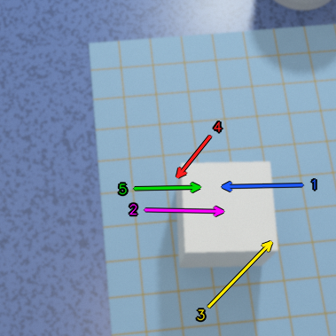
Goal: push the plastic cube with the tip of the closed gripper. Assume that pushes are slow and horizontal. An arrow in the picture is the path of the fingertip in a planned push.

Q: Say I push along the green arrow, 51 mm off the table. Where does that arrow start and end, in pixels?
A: From [135, 188] to [199, 187]

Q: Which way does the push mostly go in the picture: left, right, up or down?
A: right

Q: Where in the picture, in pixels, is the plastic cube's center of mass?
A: [223, 216]

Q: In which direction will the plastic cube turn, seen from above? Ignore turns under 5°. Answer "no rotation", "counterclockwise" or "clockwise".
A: clockwise
